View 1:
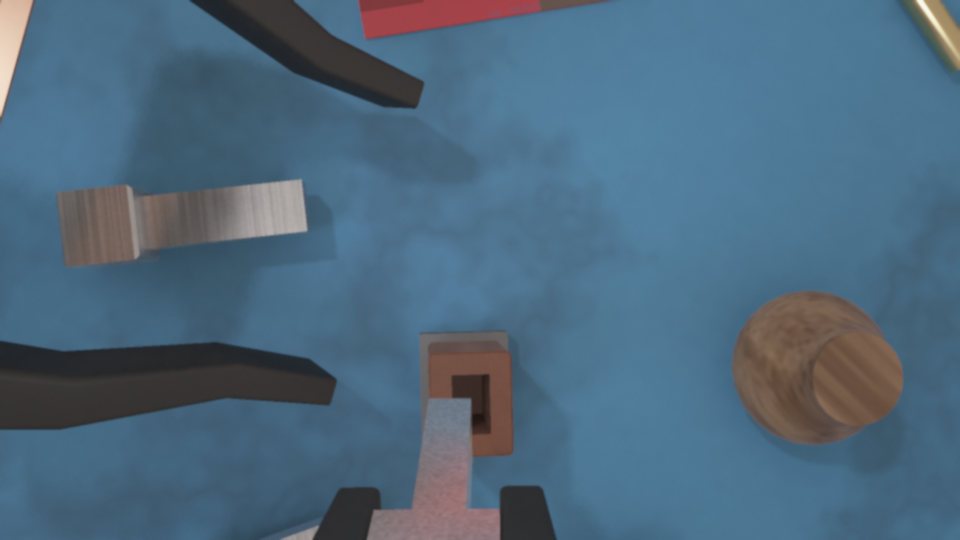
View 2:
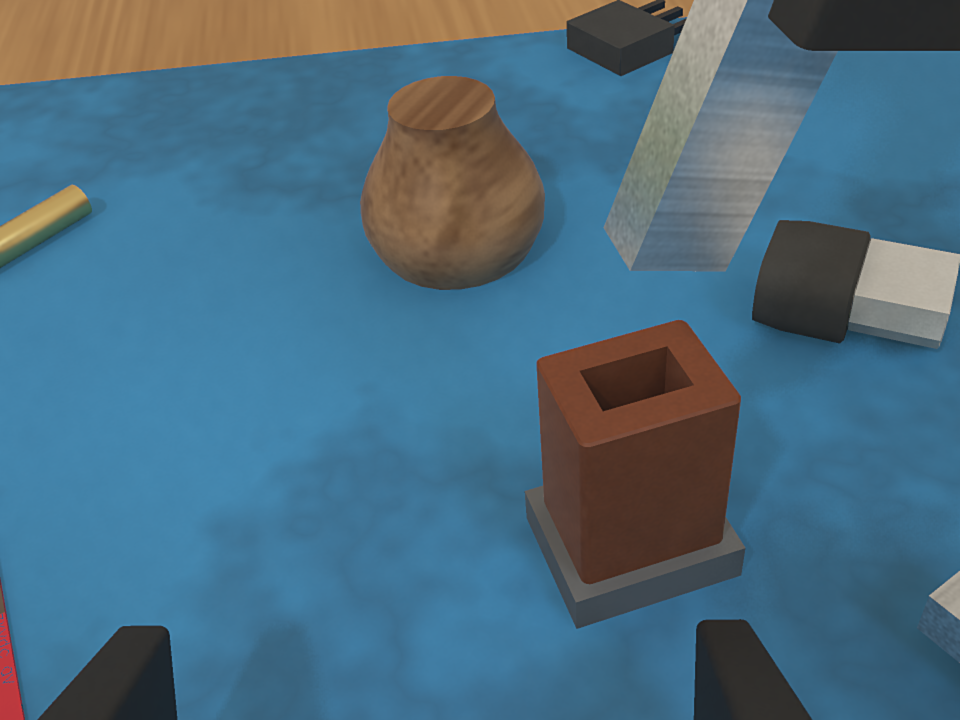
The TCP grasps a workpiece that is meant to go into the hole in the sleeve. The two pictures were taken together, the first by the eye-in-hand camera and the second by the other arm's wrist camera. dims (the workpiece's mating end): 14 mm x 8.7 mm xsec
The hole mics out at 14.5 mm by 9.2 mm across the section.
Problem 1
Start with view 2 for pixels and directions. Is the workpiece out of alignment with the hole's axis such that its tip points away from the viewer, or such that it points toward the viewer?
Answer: toward
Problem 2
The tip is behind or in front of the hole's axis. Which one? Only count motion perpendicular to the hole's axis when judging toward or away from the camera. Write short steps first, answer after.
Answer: Tip at [664, 249], hole at [635, 377]
Gap along the axis ≈ 27.8 mm
Pushed straight in, it lands at [656, 402]
Its miss has a component of 23.4 px toward the viewer
Scale that way ≈ 4.76 px/mm
Offset = 23.4 / 4.76 = 4.9 mm
Answer: in front
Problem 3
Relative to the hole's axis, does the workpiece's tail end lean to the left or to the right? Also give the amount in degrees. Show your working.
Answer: Tip at [664, 249]
30 mm back along its center line: [762, 31]
If it were straight, that would be at [676, 26]
The difference has a component of 88.1 px to the right
At about 9.42 px/mm, that's 88.1 / 9.42 = 9.4 mm
Its tail end leans asin(9.4 / 30) = 18° that way, so its tip points to the left
Answer: 18° right
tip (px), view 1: [450, 428]
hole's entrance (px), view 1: [471, 404]
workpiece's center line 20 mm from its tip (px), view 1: [446, 480]
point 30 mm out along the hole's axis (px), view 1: [479, 426]
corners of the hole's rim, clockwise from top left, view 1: [451, 375], [489, 374], [491, 434], [452, 435]
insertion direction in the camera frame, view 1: [-0.06, 0.01, 1.00]
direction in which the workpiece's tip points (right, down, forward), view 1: [0.01, -0.30, 0.95]
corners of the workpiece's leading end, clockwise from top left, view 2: [603, 227], [695, 229], [725, 271], [630, 271]
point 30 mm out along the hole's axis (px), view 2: [641, 212]
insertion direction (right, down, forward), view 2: [0.08, 0.73, 0.68]
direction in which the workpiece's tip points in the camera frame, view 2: [-0.24, 0.72, 0.65]
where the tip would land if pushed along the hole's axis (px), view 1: [447, 408]
